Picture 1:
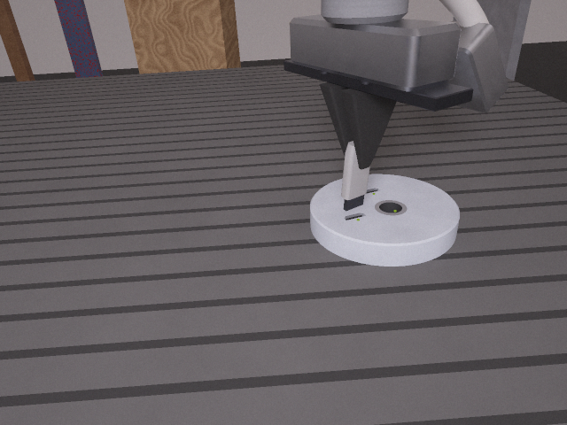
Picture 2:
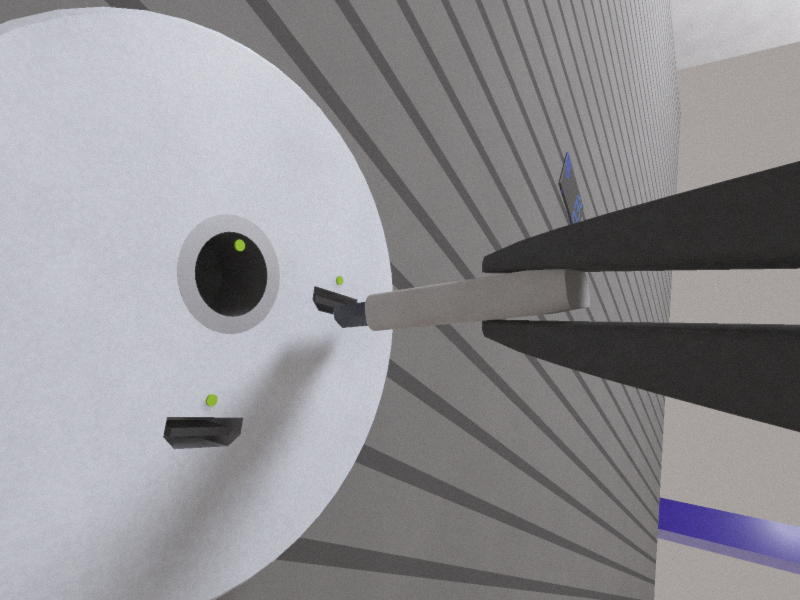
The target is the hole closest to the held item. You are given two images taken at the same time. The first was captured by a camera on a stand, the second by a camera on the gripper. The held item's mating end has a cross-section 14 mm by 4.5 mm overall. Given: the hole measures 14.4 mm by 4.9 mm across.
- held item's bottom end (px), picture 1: (352,206)
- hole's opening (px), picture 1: (354,216)
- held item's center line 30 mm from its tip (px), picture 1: (357,165)
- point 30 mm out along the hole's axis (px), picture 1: (355,173)
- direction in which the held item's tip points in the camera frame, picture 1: [0.00, 0.81, 0.59]
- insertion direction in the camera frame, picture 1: [0.05, 0.87, 0.50]
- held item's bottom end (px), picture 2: (355,316)
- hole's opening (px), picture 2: (335,303)
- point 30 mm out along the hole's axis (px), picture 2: (457,305)
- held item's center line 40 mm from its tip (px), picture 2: (542,293)
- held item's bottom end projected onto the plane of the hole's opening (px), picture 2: (334,315)
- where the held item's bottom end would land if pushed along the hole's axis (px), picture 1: (352,214)
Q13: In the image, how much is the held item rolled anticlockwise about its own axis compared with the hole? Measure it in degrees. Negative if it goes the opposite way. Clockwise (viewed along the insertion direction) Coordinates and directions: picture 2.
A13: +12
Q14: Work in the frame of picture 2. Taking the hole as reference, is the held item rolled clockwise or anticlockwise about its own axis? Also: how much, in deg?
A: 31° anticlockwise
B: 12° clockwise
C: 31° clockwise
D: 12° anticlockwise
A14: D
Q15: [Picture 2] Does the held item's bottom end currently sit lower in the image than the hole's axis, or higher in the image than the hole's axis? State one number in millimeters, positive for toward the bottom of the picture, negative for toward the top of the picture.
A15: +3
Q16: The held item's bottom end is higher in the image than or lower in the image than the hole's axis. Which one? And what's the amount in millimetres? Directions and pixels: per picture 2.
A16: lower, 3 mm
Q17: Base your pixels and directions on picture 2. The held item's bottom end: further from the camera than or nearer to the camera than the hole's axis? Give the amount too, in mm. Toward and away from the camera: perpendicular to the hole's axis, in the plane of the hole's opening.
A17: 0 mm
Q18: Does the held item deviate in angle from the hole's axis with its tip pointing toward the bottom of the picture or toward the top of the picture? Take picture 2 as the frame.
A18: down
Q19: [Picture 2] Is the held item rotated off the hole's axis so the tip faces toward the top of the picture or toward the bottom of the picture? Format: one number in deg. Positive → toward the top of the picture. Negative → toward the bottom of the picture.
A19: -7
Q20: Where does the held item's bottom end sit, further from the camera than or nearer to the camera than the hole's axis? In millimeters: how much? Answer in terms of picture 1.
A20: further, 2 mm
